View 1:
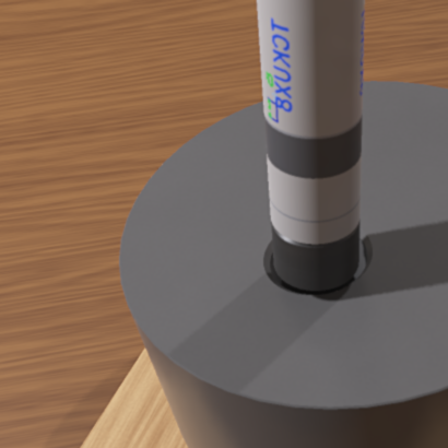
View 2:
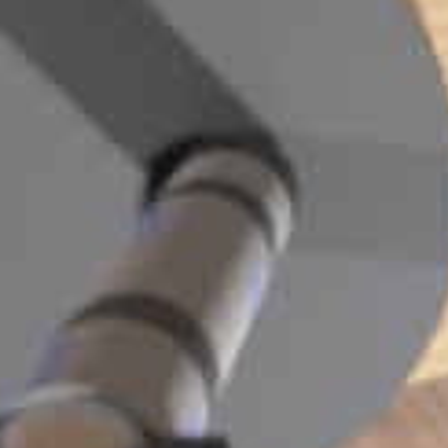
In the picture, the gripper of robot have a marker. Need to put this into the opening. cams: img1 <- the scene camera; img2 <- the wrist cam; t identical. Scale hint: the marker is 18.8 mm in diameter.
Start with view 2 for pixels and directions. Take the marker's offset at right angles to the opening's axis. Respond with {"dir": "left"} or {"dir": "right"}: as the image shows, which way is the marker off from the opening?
{"dir": "right"}
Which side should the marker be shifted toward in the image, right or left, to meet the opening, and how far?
Left, 4 mm
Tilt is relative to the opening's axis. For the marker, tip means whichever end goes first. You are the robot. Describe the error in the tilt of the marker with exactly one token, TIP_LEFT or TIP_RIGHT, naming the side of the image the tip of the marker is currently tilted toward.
TIP_RIGHT
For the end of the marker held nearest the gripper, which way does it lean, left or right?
left
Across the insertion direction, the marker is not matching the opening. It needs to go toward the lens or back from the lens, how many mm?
Back from the lens, 4 mm.
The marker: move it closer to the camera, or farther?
Farther
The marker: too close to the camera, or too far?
Too close
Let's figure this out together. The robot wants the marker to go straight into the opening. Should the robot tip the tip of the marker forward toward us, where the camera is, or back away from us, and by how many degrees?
Forward toward us, 3 degrees.
